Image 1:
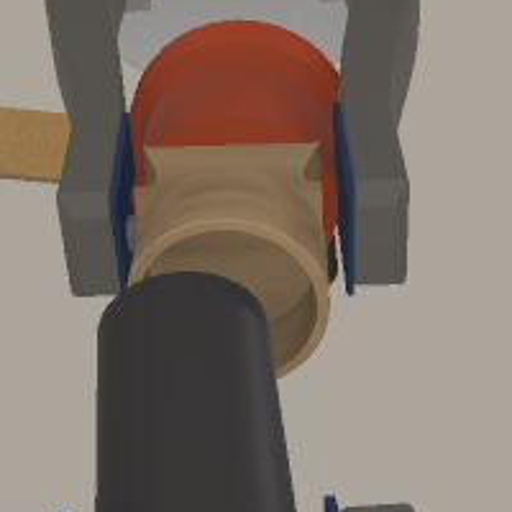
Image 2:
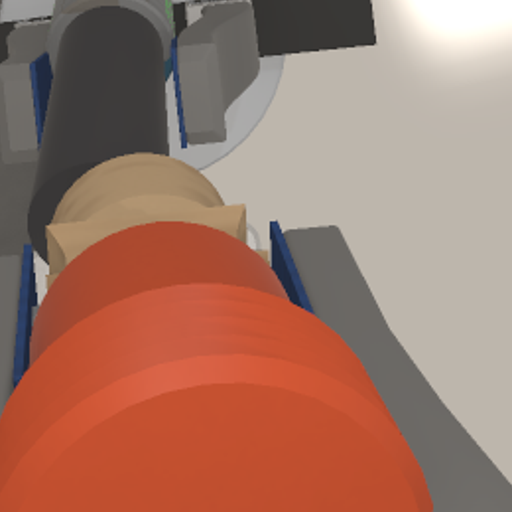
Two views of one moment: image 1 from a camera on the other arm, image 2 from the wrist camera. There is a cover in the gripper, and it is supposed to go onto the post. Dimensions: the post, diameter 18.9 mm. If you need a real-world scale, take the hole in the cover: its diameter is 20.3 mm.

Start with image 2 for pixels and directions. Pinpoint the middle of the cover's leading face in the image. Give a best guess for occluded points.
(140, 240)

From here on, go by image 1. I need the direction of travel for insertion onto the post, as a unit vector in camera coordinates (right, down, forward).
[0.07, 0.58, -0.81]

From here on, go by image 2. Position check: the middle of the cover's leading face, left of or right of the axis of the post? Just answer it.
Right

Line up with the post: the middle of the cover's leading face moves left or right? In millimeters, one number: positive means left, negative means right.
+5

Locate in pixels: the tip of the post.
(100, 224)

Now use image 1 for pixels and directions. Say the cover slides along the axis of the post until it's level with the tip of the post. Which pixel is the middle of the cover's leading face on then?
(229, 325)

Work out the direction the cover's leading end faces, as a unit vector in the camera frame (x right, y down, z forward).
[-0.06, 0.42, -0.91]

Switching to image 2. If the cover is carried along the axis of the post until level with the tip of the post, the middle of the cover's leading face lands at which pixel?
(140, 226)

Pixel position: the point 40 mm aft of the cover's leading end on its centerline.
(193, 484)

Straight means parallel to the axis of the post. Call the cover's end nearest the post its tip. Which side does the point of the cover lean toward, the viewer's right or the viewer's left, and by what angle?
The viewer's left, 6°

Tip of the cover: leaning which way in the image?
Left

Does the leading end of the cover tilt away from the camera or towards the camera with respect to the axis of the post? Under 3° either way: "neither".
Away

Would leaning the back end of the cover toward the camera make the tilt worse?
Yes

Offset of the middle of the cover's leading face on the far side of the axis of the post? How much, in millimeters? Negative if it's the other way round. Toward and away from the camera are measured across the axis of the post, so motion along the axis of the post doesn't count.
0

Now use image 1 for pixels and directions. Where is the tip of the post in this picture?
(182, 333)

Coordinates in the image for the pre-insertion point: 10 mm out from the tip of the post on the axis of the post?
(178, 269)

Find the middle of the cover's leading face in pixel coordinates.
(226, 307)

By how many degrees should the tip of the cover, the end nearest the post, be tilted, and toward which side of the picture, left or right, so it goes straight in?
7° to the right

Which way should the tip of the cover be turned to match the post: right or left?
Right

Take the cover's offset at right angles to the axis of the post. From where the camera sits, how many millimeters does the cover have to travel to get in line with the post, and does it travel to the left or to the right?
5 mm, to the left

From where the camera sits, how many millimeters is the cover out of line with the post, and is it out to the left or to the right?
5 mm, to the right
